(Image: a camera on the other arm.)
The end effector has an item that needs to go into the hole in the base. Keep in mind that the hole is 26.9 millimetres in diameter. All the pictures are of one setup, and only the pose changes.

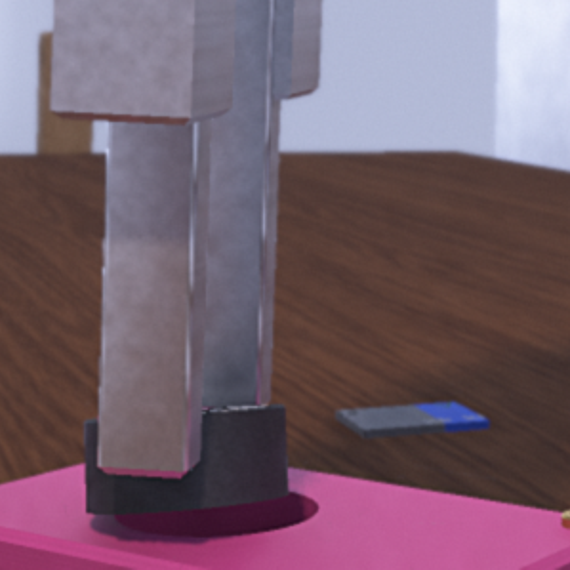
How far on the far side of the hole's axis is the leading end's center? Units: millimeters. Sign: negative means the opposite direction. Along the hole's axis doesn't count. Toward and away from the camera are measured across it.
-5.5

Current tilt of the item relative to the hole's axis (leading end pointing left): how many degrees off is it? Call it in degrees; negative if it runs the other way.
-3

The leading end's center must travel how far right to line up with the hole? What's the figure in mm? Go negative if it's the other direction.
+3.8

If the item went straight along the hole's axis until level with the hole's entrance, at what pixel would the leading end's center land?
(188,522)

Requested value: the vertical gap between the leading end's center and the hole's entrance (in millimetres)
2.5 mm

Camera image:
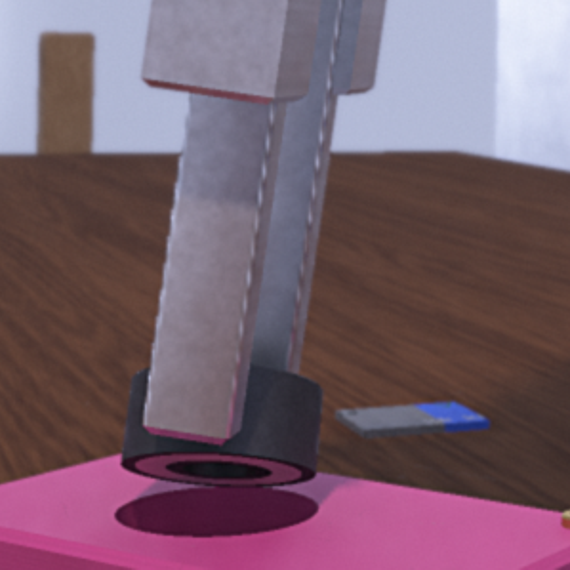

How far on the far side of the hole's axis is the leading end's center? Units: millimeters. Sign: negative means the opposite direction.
+0.4

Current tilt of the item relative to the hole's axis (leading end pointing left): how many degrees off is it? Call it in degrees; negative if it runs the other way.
+5

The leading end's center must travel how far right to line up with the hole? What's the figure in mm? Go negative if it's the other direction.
0.0

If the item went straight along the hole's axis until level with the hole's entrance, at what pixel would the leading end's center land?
(218,509)

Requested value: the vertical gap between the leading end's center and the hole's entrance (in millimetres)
5.3 mm

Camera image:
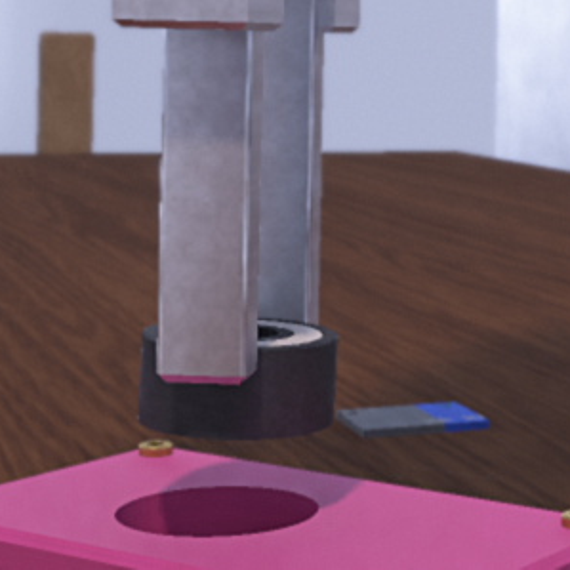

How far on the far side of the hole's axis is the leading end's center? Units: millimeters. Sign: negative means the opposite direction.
0.0

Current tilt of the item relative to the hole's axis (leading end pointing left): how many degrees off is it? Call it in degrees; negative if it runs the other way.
+2

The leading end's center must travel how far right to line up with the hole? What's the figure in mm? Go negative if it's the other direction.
-2.2

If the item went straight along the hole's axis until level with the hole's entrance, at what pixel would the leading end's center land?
(234,509)

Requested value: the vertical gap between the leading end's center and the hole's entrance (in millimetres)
12.3 mm

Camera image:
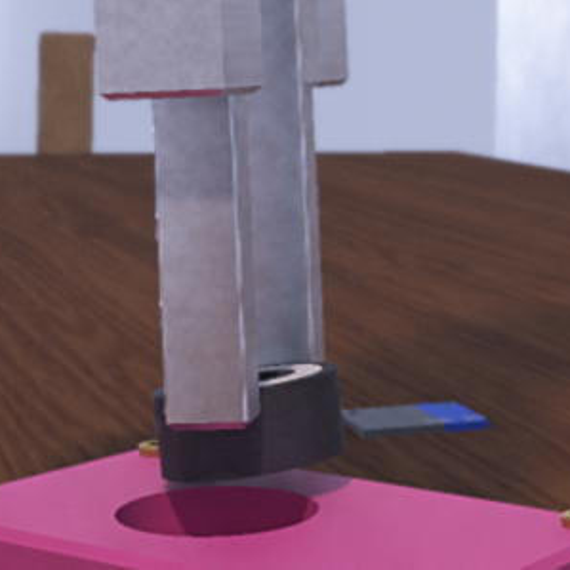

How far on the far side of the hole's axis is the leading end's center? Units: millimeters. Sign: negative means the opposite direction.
+12.7

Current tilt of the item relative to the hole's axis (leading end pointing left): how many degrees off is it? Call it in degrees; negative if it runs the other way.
-8

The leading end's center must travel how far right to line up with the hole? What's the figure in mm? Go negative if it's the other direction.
-4.8

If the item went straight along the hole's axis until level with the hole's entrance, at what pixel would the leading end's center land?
(254,486)

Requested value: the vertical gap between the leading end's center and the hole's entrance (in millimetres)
3.7 mm

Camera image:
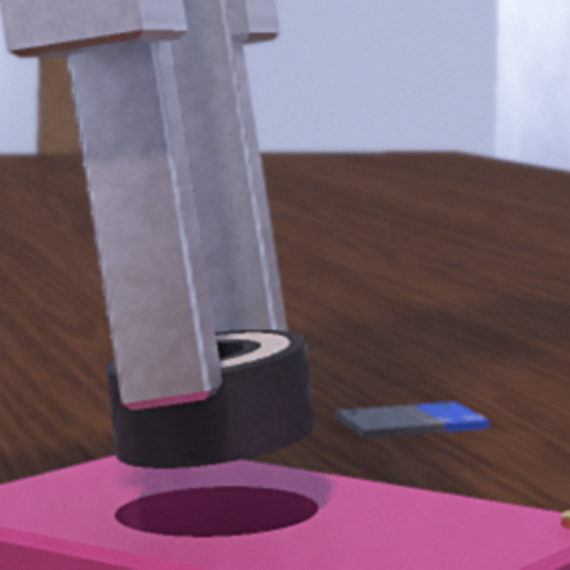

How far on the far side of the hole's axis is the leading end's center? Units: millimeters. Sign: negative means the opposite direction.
-3.6

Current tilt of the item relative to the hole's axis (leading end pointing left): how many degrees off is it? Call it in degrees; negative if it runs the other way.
-7

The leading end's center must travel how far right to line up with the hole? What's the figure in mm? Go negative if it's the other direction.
+0.4

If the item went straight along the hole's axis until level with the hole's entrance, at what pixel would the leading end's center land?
(214,517)

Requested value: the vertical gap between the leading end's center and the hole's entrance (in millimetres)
10.4 mm
